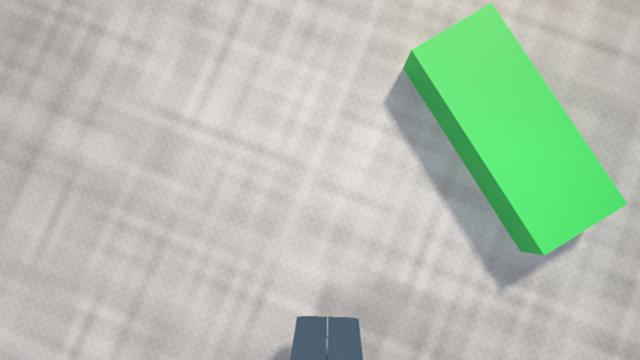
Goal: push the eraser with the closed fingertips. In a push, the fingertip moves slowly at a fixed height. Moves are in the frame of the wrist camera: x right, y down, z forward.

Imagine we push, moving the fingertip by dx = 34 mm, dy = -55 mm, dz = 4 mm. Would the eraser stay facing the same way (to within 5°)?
No

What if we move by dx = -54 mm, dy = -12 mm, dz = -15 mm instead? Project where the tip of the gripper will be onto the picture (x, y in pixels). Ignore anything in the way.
[36, 300]
